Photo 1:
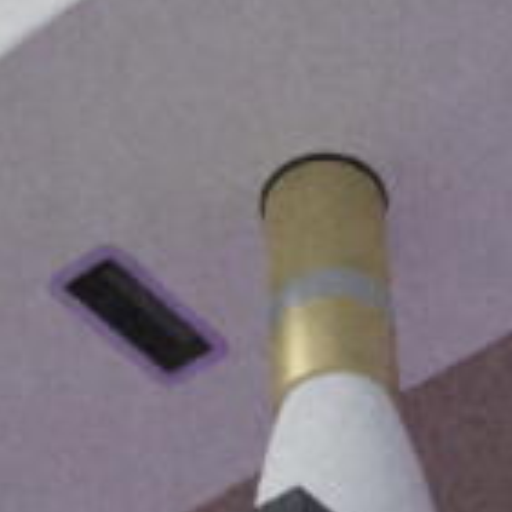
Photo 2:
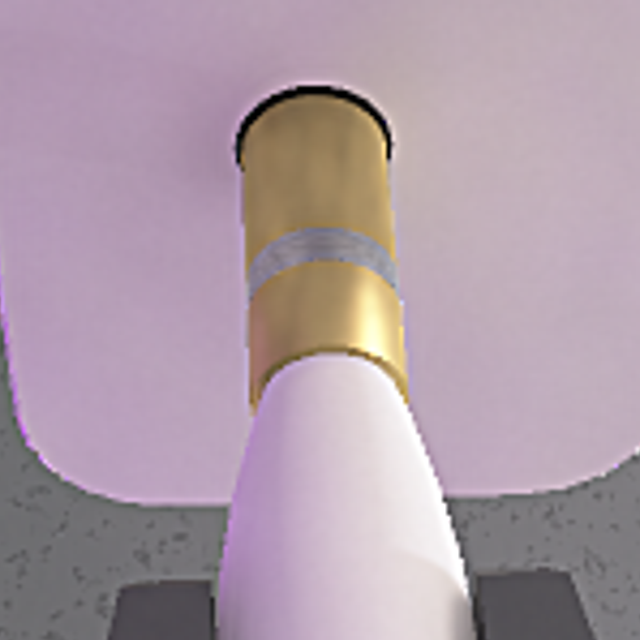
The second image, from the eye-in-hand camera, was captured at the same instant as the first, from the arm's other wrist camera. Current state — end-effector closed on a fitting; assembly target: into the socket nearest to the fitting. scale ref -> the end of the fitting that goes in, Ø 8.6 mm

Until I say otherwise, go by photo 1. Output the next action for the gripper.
It's lined up and straight, so guide it straight in.
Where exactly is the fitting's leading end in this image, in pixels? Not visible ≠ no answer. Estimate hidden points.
(324, 204)
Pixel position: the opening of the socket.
(324, 203)
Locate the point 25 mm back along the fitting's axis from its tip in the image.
(340, 460)
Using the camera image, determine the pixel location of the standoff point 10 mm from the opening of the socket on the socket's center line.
(330, 298)
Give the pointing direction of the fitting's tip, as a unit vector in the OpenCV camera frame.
[-0.06, -0.77, 0.63]
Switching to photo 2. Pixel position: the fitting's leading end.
(313, 149)
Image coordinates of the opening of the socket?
(313, 147)
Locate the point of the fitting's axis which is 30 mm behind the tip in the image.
(338, 531)
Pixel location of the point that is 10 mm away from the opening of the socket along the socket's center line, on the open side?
(321, 263)
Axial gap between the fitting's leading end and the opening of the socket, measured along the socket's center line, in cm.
0.01 cm
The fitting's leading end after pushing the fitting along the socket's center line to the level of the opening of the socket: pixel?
(313, 147)
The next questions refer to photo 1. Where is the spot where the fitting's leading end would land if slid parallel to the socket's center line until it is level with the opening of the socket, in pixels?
(324, 203)
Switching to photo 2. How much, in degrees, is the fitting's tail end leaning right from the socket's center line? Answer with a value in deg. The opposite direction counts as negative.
0
